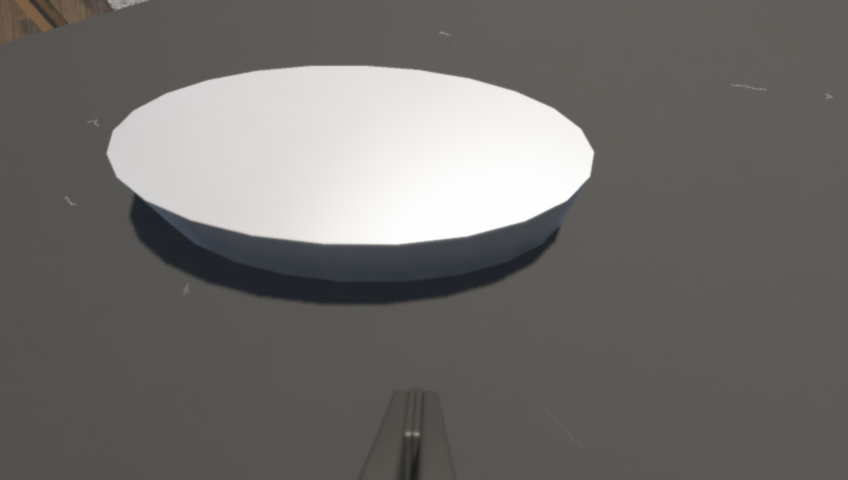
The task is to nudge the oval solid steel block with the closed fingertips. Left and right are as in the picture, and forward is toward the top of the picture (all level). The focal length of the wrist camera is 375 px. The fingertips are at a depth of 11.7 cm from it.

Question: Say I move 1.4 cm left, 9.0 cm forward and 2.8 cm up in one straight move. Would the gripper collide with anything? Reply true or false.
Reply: true

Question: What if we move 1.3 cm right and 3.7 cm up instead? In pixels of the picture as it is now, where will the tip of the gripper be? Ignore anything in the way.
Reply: [468, 392]

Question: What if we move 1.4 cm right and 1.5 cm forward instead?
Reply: [459, 356]

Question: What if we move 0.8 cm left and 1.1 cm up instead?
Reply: [385, 404]

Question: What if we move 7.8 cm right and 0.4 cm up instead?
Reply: [675, 406]

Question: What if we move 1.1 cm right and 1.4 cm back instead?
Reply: [451, 461]

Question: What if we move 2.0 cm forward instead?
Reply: [416, 341]
